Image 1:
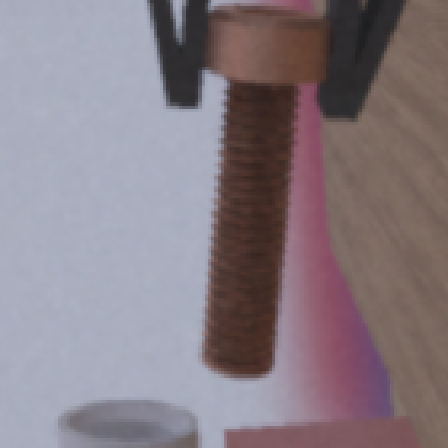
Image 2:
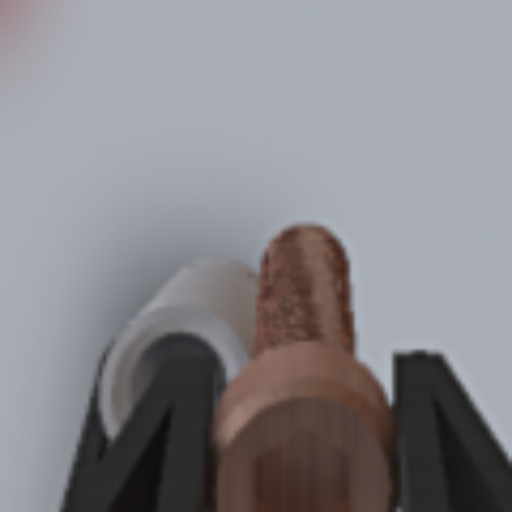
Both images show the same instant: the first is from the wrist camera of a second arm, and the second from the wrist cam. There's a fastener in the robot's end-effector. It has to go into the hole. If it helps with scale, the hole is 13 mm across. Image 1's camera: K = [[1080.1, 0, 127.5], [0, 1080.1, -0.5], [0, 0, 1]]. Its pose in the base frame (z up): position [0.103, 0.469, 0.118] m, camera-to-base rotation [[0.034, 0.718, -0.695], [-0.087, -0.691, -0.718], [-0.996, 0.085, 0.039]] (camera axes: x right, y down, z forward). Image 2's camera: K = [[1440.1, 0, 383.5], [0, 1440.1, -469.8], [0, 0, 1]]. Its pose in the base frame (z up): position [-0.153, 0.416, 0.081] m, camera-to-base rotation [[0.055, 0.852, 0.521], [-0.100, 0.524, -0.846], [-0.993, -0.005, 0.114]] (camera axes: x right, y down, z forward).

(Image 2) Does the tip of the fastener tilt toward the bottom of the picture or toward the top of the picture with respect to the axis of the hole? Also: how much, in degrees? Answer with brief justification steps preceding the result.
Tip at [304, 268]
50 mm back along its center line: [303, 460]
If it were straight, that would be at [265, 354]
The difference has a component of 108.4 px toward the bottom of the picture
At about 11.67 px/mm, that's 108.4 / 11.67 = 9.3 mm
Its tail end leans asin(9.3 / 50) = 11° that way, so its tip points toward the top of the picture
=> 11° up
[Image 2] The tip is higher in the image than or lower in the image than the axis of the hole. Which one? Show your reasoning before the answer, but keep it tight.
Tip at [304, 268], hole at [176, 390]
Gap along the axis ≈ 4.0 mm
Pushed straight in, it lands at [306, 263]
Its miss has a component of 128.1 px toward the top of the picture
Scale that way ≈ 8.48 px/mm
Offset = 128.1 / 8.48 = 15.1 mm
=> higher
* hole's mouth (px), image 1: [128, 420]
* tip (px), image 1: [236, 363]
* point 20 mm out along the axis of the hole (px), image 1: [128, 277]
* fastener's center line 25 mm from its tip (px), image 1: [251, 207]
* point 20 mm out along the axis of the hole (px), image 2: [148, 433]
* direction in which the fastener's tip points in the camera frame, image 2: [-0.05, 0.13, 0.99]
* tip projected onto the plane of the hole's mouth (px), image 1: [237, 389]
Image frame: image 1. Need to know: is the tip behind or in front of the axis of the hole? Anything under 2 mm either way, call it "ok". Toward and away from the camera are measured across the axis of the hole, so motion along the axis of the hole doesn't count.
behind
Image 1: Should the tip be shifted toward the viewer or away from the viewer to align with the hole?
toward
